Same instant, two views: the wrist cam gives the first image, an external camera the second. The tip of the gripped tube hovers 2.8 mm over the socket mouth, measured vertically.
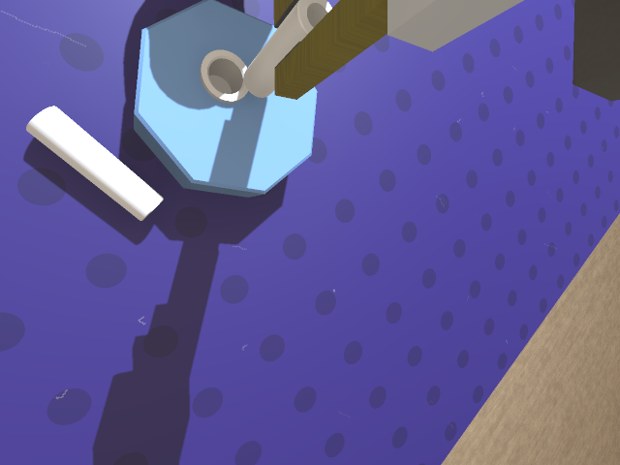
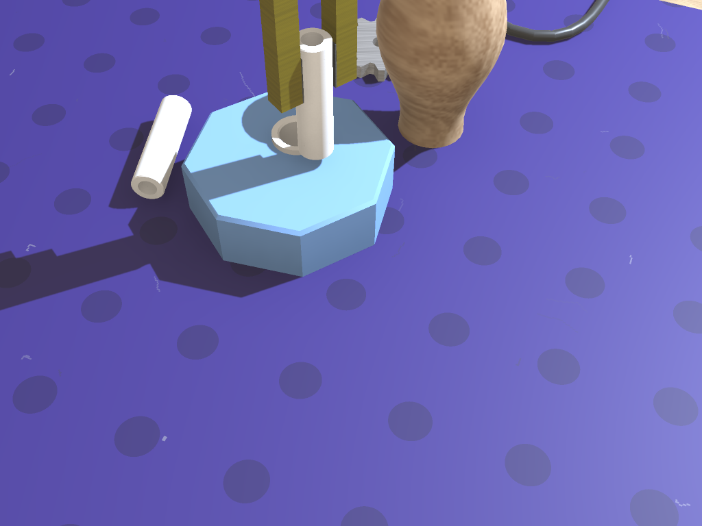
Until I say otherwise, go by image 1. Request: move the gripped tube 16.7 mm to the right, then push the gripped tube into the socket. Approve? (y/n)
No. That move goes the wrong way. Shift the gripped tube 16.7 mm to the left. Then guide it straight in.
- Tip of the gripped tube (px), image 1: [259, 81]
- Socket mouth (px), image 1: [226, 75]
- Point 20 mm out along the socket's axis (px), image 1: [238, 58]
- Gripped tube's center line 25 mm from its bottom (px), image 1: [277, 61]
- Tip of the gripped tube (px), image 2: [316, 147]
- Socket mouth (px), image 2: [297, 132]
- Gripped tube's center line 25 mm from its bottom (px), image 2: [314, 107]
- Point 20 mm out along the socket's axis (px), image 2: [295, 100]
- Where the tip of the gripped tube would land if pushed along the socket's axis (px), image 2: [316, 151]
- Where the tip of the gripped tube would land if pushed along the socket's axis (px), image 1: [257, 83]
